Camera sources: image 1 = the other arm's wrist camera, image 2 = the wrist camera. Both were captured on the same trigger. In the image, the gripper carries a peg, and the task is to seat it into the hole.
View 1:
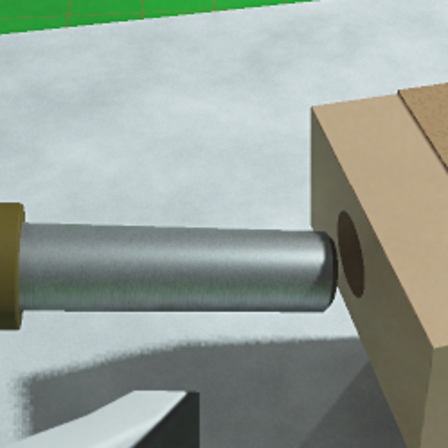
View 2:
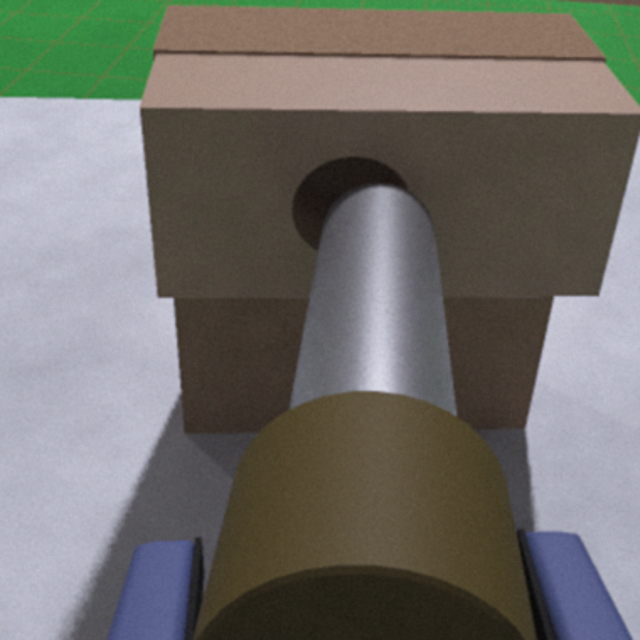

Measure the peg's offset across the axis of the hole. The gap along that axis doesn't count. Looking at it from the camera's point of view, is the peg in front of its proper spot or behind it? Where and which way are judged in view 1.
front
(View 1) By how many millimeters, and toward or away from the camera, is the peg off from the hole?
3.3 mm toward the camera.
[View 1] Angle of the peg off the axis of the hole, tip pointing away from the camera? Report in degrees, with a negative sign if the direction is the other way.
2
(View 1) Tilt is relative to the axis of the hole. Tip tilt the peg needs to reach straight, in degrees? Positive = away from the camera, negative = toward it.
-2°
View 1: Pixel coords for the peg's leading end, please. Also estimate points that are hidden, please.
(329, 271)
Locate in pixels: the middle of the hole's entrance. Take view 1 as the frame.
(350, 254)
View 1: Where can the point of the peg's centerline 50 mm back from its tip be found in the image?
(150, 268)
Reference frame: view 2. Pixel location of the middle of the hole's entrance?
(352, 209)
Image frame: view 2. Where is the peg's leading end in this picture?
(378, 231)
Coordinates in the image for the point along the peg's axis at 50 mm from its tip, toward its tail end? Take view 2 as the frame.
(374, 359)
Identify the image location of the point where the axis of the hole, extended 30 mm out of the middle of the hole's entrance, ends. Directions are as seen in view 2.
(363, 294)
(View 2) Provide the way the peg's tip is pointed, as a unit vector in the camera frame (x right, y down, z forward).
[0.05, -0.39, 0.92]
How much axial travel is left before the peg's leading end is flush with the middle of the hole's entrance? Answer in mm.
7.9 mm
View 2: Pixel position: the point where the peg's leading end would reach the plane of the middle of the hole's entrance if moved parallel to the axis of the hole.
(375, 211)
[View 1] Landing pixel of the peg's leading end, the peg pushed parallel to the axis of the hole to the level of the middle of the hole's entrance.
(355, 266)
